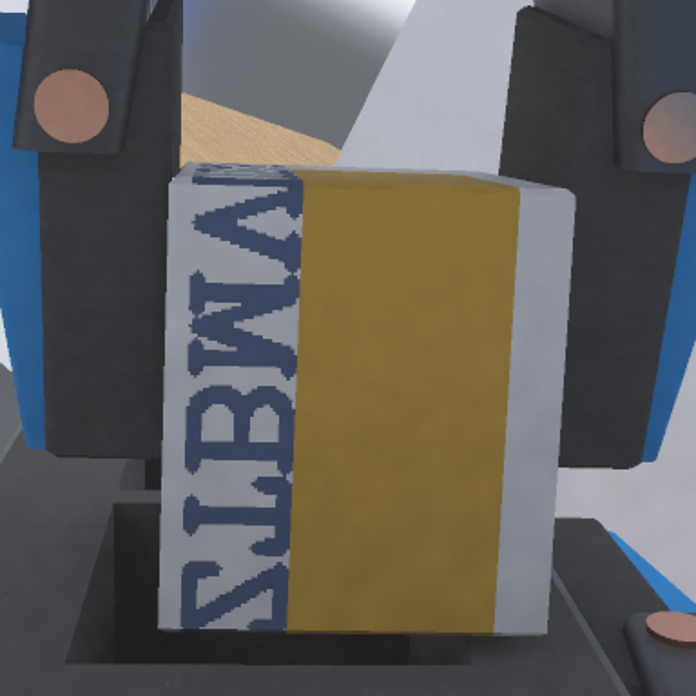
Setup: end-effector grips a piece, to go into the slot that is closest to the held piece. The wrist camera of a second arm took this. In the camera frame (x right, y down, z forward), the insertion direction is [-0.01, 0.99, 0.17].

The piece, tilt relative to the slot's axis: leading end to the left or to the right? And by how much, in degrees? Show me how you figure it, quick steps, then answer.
Leading end at (333, 560)
20 mm back along its center line: (345, 302)
If it were straight, that would be at (340, 304)
The difference has a component of 5.5 px to the right
At about 13.53 px/mm, that's 5.5 / 13.53 = 0.4 mm
Its back end leans asin(0.4 / 20) = 1° that way, so its leading end points to the left
=> left, 1°
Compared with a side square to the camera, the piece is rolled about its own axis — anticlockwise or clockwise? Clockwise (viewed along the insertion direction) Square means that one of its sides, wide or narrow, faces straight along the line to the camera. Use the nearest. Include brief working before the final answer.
Across its leading end, its midline runs from (172, 557) to (493, 562)
Square to the camera, that would run from (174, 550) to (496, 570)
So it's rolled about 7° anticlockwise
=> anticlockwise
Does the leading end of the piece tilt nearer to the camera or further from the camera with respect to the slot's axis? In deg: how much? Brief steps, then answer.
If it were straight, the piece would be seen about 65° from end-on
It's seen about 68° from end-on
Its back end leans 68 - 65 = 3° further from the camera, so its leading end points nearer to the camera
=> nearer, 3°
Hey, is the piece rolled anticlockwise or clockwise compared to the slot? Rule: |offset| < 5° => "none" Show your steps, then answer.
Across its leading end, its midline runs from (172, 557) to (493, 562)
Matched to the slot, that would run from (172, 555) to (494, 564)
So it's rolled about 1° anticlockwise
=> none
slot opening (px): (267, 571)
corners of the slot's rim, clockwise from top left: (113, 502), (414, 504), (474, 665), (64, 664)
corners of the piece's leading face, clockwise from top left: (178, 502), (459, 507), (538, 636), (164, 631)
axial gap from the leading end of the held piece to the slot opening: 1.1 mm
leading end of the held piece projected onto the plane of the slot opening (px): (333, 573)
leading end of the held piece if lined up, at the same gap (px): (267, 558)
